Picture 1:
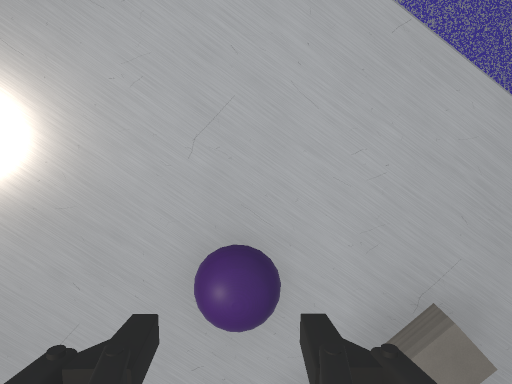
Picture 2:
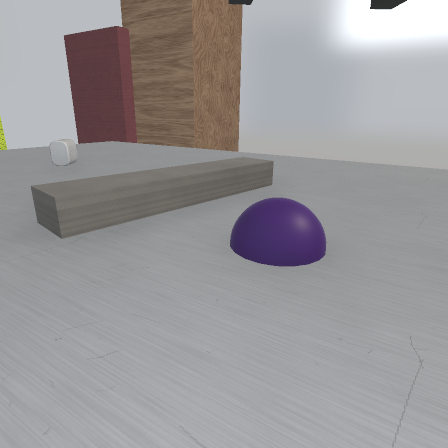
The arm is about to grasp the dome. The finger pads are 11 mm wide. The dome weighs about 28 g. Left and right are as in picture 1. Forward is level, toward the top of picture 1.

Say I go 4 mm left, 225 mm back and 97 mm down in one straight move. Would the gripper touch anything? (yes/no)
yes
